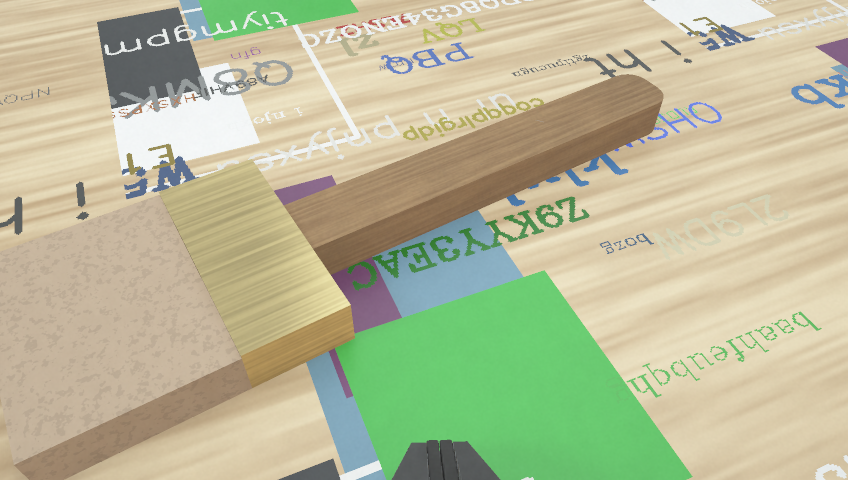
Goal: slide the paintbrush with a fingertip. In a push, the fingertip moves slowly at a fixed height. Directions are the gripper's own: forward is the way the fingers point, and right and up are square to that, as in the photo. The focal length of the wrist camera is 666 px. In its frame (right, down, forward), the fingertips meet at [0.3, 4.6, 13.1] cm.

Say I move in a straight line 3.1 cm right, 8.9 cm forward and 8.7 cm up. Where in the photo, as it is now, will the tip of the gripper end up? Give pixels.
[515, 99]

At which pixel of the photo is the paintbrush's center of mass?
[300, 242]

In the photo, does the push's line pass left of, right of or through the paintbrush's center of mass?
Right of it

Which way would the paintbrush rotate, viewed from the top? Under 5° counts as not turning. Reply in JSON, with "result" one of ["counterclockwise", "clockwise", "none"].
{"result": "counterclockwise"}
